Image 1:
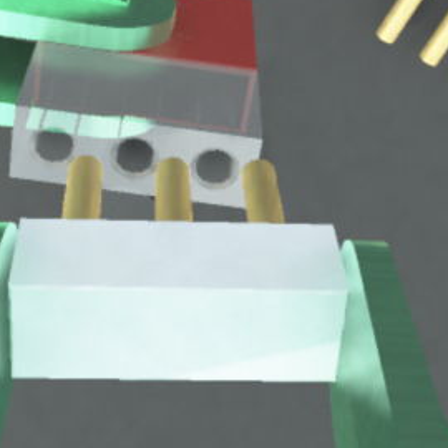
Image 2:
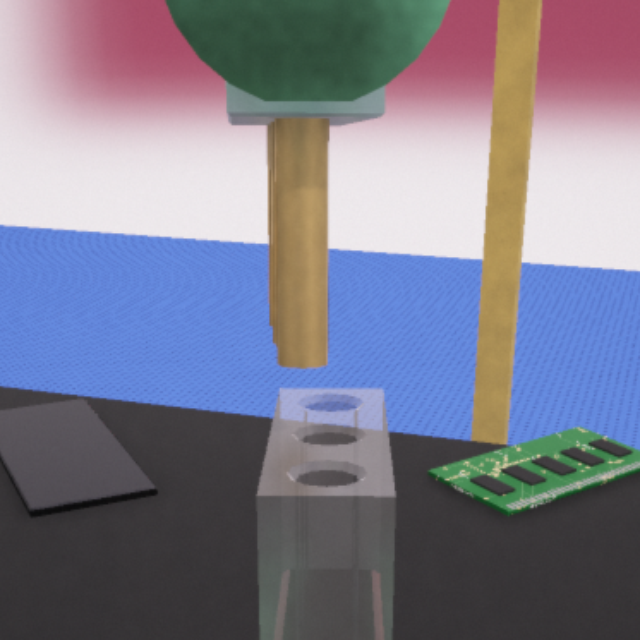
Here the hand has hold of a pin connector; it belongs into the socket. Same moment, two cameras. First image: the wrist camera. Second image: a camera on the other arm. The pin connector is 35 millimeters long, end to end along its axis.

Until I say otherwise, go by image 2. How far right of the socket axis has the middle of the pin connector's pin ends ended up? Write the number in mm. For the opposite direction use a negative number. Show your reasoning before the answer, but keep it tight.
Leading end at [295, 342], socket at [329, 434]
Gap along the axis ≈ 8.2 mm
Pushed straight in, it lands at [296, 418]
Its miss has a component of 32.7 px left
Scale that way ≈ 9.61 px/mm
Offset = 32.7 / 9.61 = 3.4 mm
=> -3.4

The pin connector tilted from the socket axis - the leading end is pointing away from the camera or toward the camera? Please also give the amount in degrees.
Toward, 3°

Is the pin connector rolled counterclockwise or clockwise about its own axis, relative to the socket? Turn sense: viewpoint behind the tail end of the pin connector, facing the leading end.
Counterclockwise

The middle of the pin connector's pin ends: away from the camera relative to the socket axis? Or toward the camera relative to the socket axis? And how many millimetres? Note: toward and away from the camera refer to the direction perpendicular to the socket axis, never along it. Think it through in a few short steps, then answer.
Image 2: leading end at [295, 342], socket at [329, 434]
Image 1: leading end at [172, 171], socket at [134, 158]
Let g be the gap along the axis, d the offset away from image 2's camera, and s the offset to the right in image 2
s ≈ -3.4 mm
In image 2 it looks 9.5 mm out along the axis: 0.96 g + 0.3 d = 9.5
In image 1 it looks 5.5 mm across the axis (right is positive): 1.0 d + 0.02 s = 5.5
Solving: g = 8.2 mm, d = 5.6 mm
=> Away, 5.6 mm
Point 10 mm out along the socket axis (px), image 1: [129, 194]
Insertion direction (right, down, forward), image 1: [0.01, -0.47, 0.88]
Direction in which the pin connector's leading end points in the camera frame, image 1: [-0.04, -0.48, 0.88]
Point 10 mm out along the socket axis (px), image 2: [329, 337]
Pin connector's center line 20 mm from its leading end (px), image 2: [294, 139]
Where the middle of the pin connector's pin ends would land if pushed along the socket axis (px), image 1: [174, 142]
